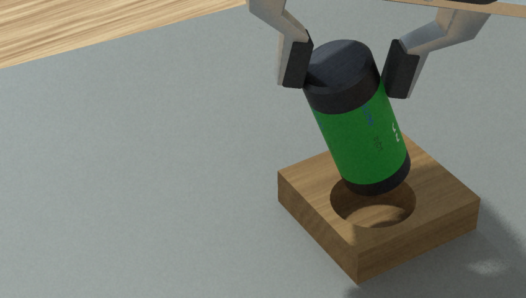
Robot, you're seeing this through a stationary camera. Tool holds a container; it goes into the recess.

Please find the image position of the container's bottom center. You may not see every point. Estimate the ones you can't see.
(377, 171)
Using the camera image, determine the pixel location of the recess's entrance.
(372, 198)
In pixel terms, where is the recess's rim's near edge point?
(371, 227)
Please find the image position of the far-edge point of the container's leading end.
(377, 149)
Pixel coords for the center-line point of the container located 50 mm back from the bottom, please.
(345, 92)
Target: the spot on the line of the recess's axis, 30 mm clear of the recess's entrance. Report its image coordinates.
(375, 146)
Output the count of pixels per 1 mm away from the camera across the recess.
1.5
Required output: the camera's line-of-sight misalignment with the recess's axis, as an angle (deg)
49°
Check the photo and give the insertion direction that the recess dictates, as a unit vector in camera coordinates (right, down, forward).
[0.03, 0.79, 0.62]
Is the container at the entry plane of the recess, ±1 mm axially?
No
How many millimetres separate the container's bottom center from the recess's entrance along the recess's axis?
15 mm
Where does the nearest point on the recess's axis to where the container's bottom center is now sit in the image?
(374, 172)
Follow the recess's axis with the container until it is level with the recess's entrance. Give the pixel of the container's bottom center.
(375, 198)
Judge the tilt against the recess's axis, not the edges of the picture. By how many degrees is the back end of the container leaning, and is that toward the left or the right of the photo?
17°, toward the left.
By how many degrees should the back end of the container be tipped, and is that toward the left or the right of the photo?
17°, toward the right.
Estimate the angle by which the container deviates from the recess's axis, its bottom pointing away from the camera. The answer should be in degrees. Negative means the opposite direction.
10
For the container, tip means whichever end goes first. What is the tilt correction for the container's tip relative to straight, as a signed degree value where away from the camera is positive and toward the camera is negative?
-10°
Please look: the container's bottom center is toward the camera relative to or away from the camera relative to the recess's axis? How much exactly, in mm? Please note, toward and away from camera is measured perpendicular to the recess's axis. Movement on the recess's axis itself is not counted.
0 mm
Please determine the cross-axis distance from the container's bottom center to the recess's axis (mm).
1 mm
